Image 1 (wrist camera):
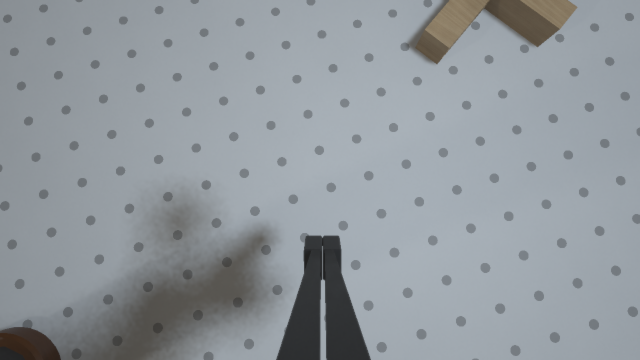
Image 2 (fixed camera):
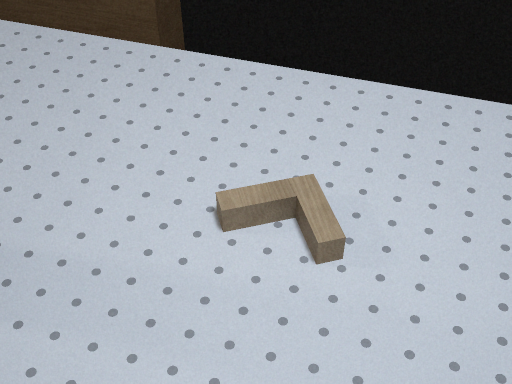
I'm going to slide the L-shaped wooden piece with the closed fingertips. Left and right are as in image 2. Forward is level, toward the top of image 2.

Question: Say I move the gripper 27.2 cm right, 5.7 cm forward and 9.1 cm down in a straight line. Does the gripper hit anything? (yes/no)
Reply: no
